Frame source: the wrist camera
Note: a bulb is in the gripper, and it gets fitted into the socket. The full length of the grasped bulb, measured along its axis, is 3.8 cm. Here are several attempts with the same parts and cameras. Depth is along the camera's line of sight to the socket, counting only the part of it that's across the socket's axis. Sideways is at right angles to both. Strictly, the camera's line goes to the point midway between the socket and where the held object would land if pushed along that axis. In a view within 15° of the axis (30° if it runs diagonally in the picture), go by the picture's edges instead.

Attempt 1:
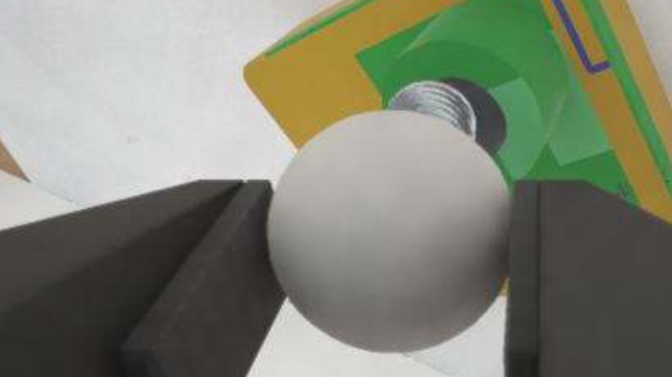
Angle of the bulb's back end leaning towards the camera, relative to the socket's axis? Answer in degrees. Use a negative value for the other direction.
14

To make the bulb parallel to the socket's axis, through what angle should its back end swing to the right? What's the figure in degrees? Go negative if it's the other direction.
-8

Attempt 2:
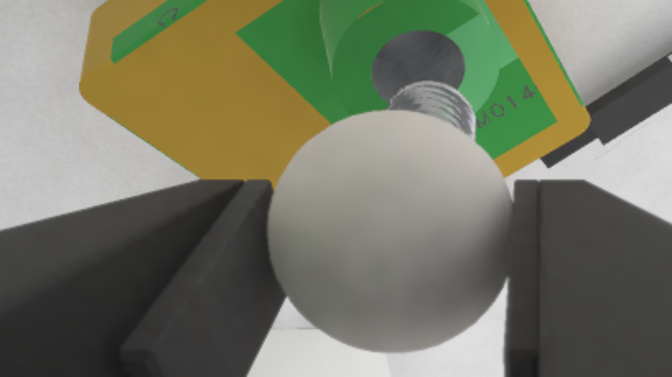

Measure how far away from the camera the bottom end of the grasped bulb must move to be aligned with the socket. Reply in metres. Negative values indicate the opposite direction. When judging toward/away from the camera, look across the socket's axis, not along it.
-0.0015

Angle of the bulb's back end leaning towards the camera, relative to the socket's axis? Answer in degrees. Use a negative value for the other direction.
20

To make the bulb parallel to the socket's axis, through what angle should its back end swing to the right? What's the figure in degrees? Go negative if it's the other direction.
15

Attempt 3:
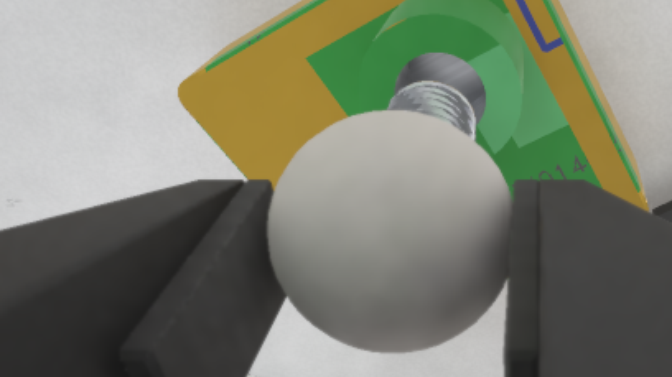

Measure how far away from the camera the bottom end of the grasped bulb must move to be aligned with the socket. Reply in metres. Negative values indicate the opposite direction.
0.0000

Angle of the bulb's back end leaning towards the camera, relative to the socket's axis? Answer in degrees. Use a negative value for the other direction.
0

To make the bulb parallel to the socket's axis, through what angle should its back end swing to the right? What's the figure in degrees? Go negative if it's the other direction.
0

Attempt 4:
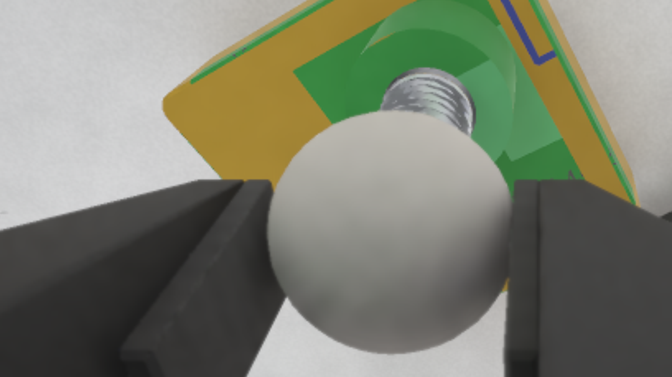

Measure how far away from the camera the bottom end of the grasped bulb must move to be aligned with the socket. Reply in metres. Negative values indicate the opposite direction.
0.0022

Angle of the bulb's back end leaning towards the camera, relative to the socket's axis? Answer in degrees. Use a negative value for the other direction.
-2

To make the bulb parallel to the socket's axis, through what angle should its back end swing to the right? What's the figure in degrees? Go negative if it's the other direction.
-2

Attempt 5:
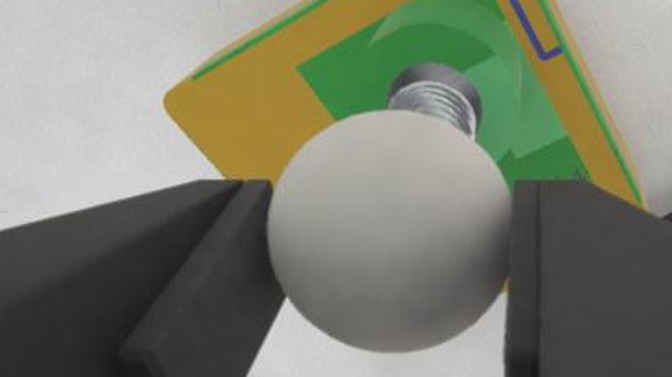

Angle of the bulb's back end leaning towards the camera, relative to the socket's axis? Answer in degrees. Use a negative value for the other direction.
0

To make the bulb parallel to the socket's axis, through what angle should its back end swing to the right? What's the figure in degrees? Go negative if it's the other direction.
0

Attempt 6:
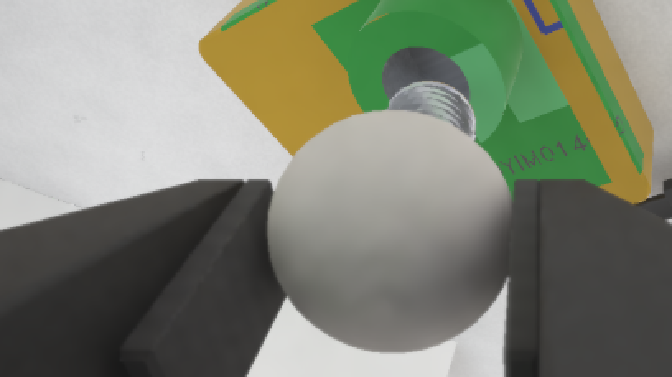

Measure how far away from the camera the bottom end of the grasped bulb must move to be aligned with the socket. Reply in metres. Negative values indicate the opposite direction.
0.0027

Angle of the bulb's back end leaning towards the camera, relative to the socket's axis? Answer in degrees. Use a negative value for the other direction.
14

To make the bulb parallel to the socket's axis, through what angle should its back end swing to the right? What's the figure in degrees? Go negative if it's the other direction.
-3
